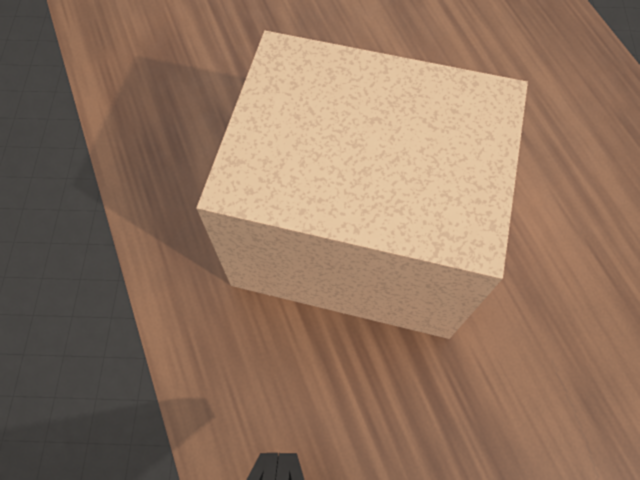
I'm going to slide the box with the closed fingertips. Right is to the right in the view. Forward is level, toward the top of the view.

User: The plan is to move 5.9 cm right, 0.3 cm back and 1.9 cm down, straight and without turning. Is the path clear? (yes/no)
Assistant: yes

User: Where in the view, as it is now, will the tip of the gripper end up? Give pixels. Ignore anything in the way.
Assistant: [500, 477]

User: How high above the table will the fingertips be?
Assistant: 0.9 cm

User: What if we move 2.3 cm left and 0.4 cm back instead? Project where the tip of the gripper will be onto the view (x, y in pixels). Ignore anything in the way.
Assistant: [181, 476]
